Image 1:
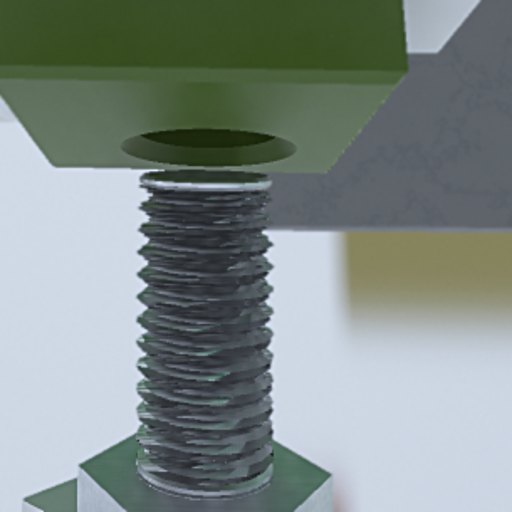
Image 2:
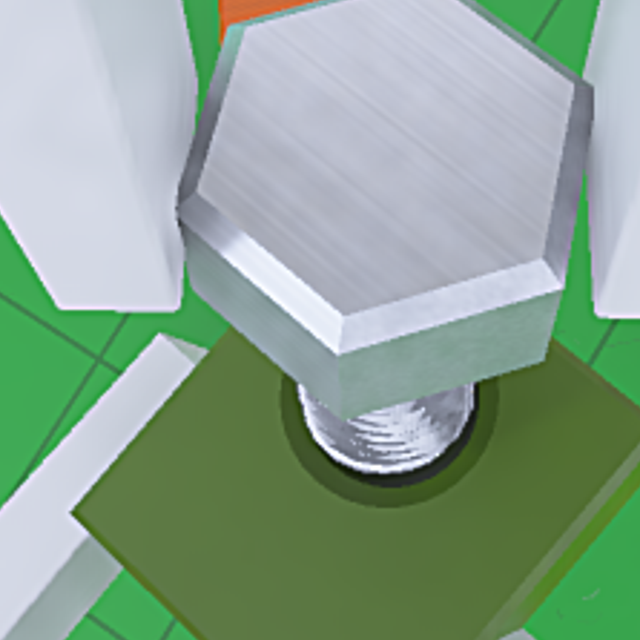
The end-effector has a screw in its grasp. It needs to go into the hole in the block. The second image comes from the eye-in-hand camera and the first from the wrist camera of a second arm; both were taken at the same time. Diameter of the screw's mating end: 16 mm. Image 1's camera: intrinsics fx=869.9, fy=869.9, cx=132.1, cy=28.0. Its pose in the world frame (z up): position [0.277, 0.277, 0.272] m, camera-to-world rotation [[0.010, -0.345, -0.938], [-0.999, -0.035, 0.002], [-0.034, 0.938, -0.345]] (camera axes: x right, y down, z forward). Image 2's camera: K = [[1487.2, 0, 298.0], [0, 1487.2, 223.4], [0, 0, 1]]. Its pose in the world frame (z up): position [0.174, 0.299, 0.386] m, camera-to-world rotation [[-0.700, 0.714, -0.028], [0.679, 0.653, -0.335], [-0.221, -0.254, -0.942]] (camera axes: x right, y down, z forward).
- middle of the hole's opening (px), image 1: (207, 149)
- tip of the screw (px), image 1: (205, 174)
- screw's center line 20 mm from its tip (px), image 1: (204, 350)
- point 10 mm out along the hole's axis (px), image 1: (207, 236)
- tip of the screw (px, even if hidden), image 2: (384, 393)
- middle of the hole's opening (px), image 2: (387, 395)
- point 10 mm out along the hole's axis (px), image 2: (369, 378)
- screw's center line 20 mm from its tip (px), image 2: (385, 306)
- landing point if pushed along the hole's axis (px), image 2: (389, 398)
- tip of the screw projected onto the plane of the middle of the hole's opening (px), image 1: (205, 149)

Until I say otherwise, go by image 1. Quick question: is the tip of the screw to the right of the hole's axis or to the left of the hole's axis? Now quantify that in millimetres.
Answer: 0.3 mm left

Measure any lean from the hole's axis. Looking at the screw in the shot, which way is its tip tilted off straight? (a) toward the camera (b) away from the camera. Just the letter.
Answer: a

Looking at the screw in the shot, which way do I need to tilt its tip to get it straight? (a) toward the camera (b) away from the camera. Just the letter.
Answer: b

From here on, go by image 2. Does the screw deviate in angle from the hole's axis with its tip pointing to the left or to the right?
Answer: left

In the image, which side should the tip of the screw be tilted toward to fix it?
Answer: Right

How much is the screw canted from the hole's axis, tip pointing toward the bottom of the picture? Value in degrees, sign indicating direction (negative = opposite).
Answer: +11
